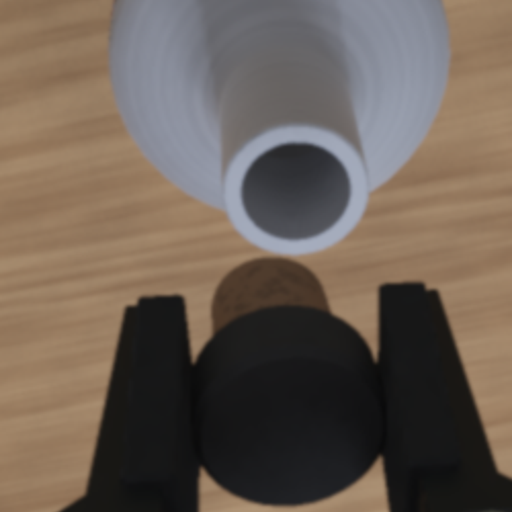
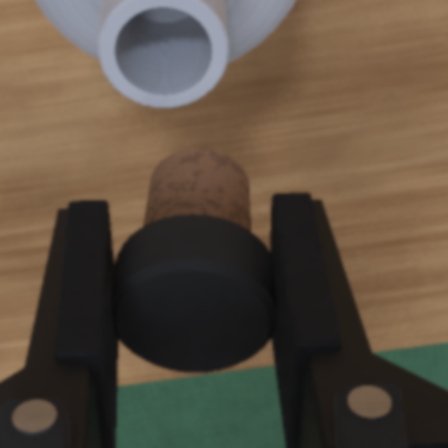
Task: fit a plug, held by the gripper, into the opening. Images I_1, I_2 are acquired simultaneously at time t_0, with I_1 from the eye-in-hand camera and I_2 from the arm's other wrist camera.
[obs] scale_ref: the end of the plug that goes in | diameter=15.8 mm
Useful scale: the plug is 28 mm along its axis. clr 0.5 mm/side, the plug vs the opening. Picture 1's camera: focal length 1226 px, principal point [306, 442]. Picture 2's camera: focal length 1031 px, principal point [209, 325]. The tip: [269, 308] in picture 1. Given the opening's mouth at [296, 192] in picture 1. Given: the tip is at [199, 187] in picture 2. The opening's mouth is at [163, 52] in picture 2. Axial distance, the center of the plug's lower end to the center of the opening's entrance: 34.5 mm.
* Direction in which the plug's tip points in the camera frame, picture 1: [-0.12, -0.59, 0.80]
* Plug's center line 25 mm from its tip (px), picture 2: [193, 310]
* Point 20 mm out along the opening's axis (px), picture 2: [162, 116]
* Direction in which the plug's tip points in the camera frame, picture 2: [0.03, -0.74, 0.67]
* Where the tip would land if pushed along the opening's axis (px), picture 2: [195, 68]
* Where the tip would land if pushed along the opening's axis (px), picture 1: [258, 176]
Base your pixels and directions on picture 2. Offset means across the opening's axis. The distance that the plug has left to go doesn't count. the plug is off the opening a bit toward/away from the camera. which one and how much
away, 3.0 mm
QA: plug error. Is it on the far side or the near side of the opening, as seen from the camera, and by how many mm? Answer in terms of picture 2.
Far side, 3.0 mm
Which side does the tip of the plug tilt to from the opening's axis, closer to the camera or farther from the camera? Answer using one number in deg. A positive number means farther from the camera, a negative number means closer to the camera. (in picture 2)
-4
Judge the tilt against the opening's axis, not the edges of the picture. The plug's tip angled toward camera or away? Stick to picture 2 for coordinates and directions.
toward
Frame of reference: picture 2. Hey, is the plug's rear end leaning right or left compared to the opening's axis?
Left
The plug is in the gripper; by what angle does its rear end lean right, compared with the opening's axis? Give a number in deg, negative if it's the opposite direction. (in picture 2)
-3
